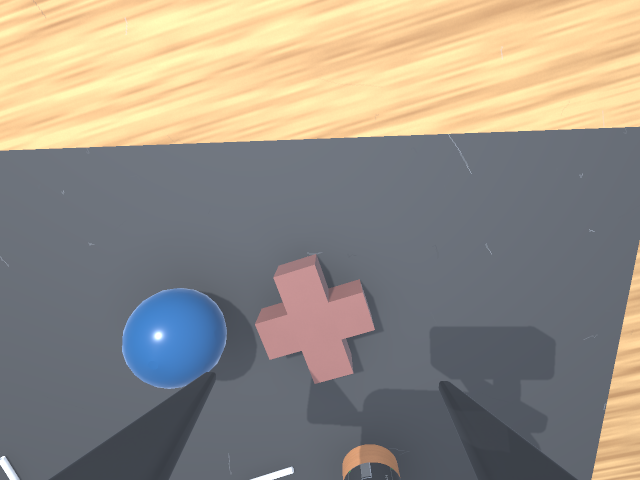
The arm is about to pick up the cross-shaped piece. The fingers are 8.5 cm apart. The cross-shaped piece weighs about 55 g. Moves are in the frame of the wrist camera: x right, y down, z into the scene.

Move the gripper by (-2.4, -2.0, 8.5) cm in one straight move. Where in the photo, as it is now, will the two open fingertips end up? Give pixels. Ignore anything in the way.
(219, 290) and (354, 295)

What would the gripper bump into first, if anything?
The ball

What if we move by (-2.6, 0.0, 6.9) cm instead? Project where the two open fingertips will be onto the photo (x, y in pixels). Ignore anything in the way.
(206, 329) and (352, 334)

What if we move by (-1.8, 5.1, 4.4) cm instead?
(206, 442) and (372, 449)

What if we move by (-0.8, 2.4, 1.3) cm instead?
(205, 422) and (408, 431)

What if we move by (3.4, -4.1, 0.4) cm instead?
(305, 270) and (522, 276)
